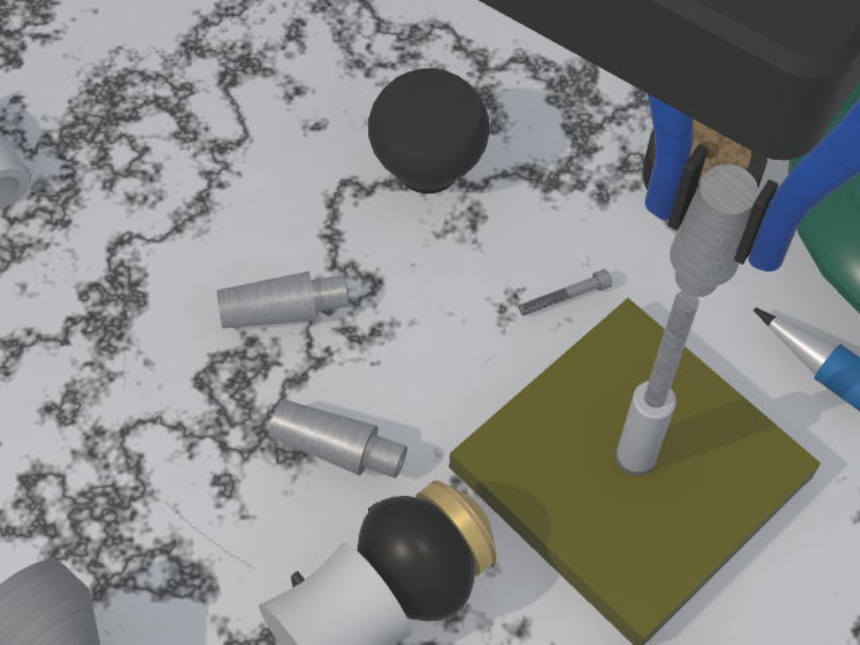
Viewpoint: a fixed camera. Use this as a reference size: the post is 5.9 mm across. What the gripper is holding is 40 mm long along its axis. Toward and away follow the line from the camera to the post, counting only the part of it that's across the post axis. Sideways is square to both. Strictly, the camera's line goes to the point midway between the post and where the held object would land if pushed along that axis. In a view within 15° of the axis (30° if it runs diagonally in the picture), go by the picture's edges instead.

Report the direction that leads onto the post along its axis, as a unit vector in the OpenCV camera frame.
[-0.02, 0.49, 0.87]
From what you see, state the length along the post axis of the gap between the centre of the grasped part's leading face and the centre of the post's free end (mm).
15.1
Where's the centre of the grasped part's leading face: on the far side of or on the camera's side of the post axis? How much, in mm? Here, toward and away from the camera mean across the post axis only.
2.6 mm to the camera's side
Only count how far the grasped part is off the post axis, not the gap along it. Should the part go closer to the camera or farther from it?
Farther
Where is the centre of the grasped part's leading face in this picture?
(696, 278)
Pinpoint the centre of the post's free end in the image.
(686, 301)
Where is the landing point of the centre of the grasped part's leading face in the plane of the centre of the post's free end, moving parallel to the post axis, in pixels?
(686, 310)
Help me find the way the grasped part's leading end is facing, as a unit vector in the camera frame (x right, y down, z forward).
[-0.01, 0.44, 0.90]
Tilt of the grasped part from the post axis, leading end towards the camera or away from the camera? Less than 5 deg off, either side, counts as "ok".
ok
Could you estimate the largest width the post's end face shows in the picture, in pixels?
25
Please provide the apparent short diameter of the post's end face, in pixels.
21
